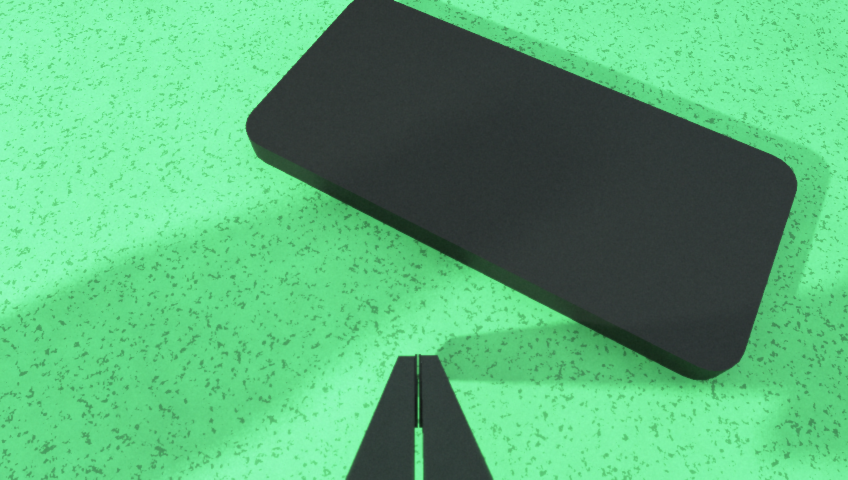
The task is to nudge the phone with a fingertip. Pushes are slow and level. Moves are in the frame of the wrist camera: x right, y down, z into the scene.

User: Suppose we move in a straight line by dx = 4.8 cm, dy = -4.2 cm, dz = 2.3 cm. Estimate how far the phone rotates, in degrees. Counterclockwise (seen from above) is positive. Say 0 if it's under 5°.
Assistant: 23

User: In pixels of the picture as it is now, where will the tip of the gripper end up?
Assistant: (585, 203)
